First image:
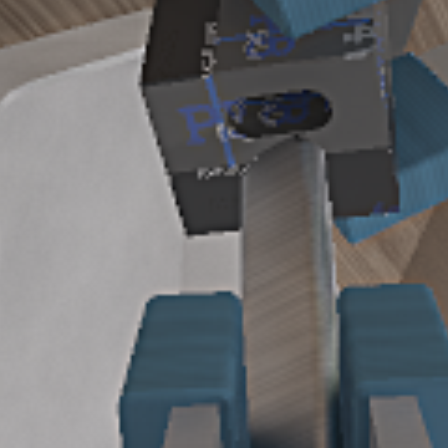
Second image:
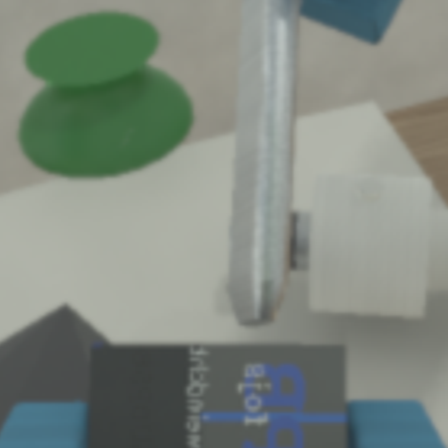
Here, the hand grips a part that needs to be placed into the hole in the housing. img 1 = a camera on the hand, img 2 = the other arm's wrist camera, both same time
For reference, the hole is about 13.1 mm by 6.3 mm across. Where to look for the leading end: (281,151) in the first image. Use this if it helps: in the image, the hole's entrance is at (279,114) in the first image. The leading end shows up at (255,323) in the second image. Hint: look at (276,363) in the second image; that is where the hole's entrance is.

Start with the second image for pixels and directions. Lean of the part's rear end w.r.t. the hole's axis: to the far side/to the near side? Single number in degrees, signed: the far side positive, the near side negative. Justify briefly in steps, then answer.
Leading end at (255,323)
30 mm back along its center line: (267,72)
If it were straight, that would be at (259,78)
The difference has a component of 6.3 px to the near side
At about 3.39 px/mm, that's 6.3 / 3.39 = 1.9 mm
Its rear end leans asin(1.9 / 30) = 4° that way, so its leading end points to the far side
=> -4
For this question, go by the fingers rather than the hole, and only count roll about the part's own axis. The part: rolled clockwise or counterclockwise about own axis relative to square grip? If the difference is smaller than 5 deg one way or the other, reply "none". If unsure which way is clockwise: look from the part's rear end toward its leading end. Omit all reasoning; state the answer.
counterclockwise
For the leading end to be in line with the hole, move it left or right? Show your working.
Leading end at (255,323), hole at (276,363)
Gap along the axis ≈ 4.6 mm
Pushed straight in, it lands at (255,363)
Its miss has a component of 21.0 px left
Scale that way ≈ 8.95 px/mm
Offset = 21.0 / 8.95 = 2.3 mm
=> right
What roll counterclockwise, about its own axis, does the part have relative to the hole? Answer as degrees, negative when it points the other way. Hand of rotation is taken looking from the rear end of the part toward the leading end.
23
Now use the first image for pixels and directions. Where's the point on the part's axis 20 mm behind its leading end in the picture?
(286,256)
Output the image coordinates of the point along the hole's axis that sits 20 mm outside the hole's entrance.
(274,219)
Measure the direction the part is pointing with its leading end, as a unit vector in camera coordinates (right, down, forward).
[-0.02, -0.75, 0.66]
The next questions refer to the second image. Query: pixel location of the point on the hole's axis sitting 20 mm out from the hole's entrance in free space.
(278,193)
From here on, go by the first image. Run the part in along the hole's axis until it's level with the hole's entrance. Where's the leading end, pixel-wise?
(282,129)
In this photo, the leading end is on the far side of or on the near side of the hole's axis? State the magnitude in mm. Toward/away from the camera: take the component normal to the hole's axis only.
2.3 mm to the far side
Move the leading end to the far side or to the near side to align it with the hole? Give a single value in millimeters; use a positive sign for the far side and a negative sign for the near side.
-2.3
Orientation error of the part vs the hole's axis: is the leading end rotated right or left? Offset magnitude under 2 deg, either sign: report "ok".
left
